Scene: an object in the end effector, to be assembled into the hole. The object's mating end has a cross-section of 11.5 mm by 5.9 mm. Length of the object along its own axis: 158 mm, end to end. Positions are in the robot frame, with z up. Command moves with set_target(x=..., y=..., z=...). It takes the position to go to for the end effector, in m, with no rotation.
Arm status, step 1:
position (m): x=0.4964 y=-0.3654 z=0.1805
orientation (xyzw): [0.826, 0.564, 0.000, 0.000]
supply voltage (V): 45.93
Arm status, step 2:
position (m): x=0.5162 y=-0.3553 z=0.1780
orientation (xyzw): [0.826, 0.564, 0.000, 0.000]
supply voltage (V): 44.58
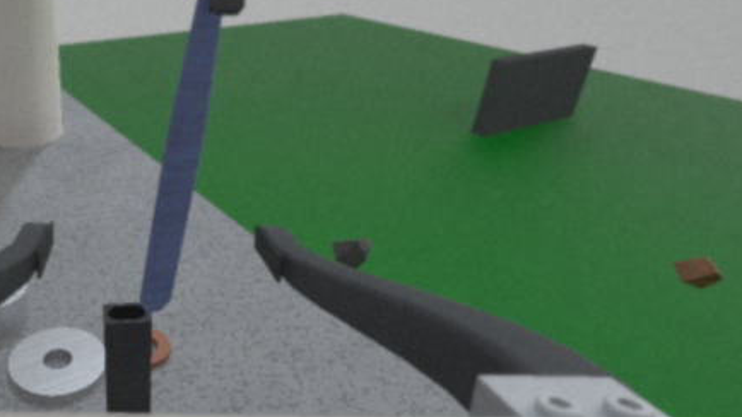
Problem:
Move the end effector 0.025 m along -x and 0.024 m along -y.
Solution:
set_target(x=0.4912, y=-0.3793, z=0.1780)
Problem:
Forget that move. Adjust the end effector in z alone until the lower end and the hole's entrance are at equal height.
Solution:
set_target(x=0.5162, y=-0.3553, z=0.1702)
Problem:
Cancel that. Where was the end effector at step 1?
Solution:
x=0.4964 y=-0.3654 z=0.1805
